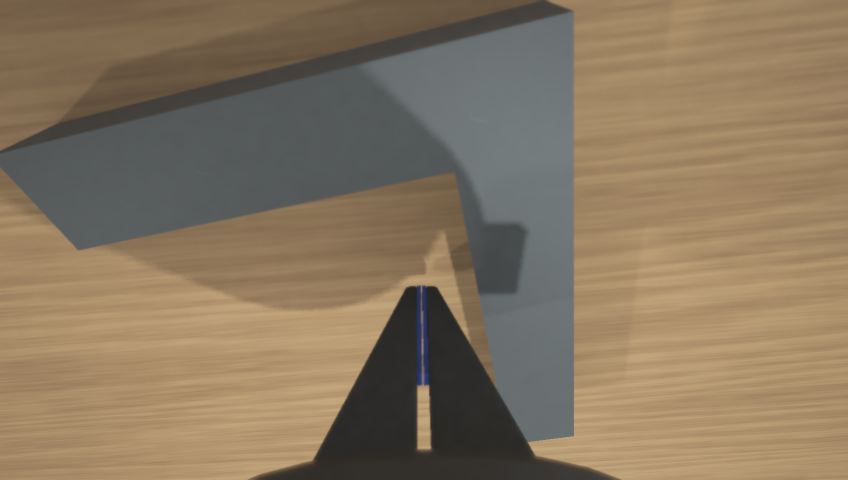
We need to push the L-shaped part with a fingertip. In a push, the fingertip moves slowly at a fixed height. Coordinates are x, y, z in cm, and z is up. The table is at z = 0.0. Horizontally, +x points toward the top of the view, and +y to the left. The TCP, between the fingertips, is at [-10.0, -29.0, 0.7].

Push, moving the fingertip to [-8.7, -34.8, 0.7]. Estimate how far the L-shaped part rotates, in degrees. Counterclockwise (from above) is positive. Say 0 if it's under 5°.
21

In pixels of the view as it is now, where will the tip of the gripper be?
[630, 253]

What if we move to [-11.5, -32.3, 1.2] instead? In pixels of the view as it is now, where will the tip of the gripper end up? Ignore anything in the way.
[529, 335]
